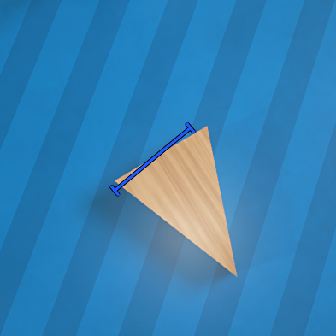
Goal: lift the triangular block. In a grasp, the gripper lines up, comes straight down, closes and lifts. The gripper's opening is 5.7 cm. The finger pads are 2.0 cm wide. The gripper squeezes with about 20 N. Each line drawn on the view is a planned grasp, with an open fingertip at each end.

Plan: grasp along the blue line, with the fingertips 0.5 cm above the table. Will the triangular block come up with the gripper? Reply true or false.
false
